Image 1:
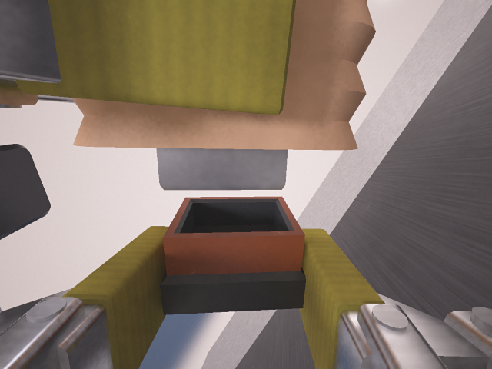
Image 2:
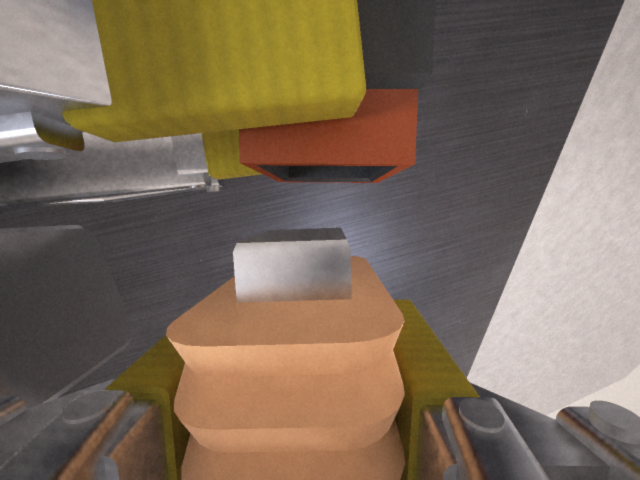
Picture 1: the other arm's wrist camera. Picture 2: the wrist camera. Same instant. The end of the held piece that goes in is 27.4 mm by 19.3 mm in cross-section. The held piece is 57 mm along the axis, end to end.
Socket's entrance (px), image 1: (235, 212)
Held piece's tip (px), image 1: (225, 179)
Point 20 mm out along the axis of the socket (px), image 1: (235, 147)
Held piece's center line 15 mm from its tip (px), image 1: (224, 120)
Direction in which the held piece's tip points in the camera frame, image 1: [-0.02, 0.96, 0.26]
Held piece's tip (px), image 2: (299, 233)
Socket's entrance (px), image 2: (327, 175)
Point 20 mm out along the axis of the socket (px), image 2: (327, 267)
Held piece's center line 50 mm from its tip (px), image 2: (309, 449)
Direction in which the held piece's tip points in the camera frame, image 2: [-0.04, -0.99, -0.11]
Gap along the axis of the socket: 12.3 mm
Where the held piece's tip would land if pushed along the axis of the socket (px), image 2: (299, 174)
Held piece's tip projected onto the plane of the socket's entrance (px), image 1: (225, 221)
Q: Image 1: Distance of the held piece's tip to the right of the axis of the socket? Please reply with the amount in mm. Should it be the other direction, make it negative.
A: -2.7
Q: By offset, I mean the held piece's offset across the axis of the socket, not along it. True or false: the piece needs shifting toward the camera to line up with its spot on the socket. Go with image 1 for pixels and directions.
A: False
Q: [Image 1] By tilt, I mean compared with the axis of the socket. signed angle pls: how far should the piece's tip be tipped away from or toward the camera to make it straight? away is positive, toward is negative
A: +3°
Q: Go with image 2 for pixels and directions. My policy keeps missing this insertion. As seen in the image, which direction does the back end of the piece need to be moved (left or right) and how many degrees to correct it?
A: Left, 3 degrees
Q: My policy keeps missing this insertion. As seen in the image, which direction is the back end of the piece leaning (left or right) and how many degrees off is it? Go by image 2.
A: Right, 3 degrees
